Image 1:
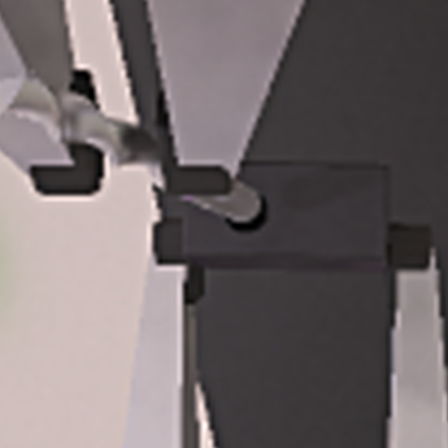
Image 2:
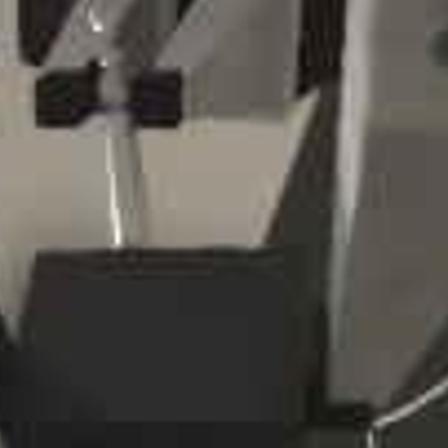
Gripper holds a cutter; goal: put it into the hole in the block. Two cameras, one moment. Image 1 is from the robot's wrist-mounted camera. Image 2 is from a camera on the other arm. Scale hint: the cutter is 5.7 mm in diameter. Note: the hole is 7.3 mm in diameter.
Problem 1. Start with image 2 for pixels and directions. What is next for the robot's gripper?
Swing the cutter's tail end 10 degrees to the right and 3 degrees nearer to the camera, pivoting on its leading end. Then push it straight in.
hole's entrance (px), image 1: (246, 211)
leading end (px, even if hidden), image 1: (243, 204)
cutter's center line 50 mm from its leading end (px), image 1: (117, 143)
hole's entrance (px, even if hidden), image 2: (126, 287)
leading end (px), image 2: (132, 259)
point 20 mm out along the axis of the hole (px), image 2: (141, 195)
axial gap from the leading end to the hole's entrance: 6 mm
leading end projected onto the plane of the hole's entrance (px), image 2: (128, 288)
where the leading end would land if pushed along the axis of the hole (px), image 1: (247, 209)
